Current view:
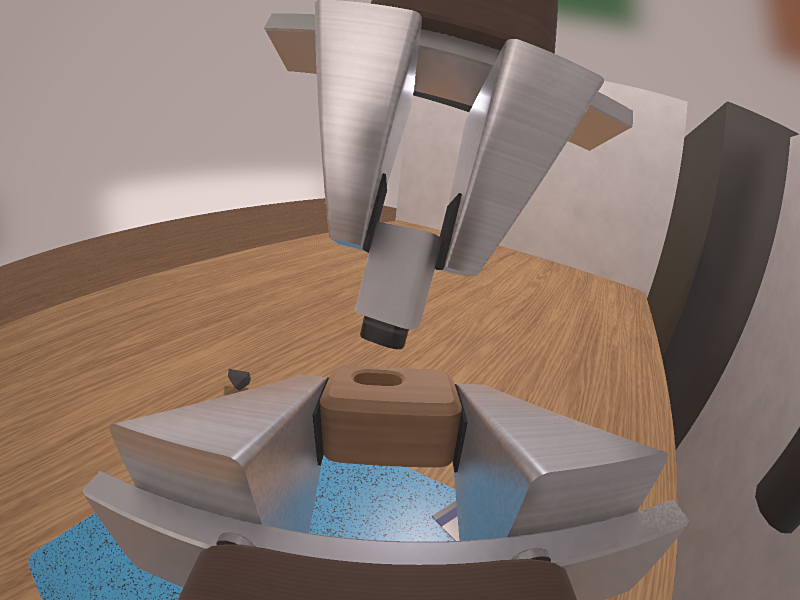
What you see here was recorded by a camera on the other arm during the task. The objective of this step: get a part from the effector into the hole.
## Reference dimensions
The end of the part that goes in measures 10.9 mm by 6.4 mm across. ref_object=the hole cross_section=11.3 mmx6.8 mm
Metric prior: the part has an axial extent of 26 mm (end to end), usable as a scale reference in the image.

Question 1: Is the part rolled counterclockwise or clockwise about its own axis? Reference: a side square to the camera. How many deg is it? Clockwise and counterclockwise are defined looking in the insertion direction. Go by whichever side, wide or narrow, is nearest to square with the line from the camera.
23° clockwise

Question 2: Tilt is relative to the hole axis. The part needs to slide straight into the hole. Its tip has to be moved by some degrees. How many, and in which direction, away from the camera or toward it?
8 degrees, away from the camera.

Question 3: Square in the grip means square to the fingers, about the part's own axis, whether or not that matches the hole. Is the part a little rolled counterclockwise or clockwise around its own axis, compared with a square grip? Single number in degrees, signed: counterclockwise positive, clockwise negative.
-24

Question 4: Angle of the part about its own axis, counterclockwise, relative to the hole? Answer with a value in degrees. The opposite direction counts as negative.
-24

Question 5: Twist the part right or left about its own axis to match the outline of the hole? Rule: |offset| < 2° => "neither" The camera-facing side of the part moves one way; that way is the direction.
right

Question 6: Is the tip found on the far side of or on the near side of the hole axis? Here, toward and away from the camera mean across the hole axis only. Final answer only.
far side

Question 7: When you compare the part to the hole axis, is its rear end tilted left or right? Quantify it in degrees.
11° right

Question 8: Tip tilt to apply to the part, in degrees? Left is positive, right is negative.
-11°

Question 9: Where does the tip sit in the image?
(381, 342)

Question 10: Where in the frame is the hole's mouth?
(378, 377)

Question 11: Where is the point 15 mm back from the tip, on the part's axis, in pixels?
(397, 277)

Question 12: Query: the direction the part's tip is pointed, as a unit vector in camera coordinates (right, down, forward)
[-0.24, 0.97, 0.09]

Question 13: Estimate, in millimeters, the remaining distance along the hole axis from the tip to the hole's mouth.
7.9 mm

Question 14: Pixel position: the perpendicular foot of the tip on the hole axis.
(379, 345)

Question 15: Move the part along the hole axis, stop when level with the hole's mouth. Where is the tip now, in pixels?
(380, 373)

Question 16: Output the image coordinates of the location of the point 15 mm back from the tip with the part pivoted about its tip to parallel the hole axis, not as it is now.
(384, 276)
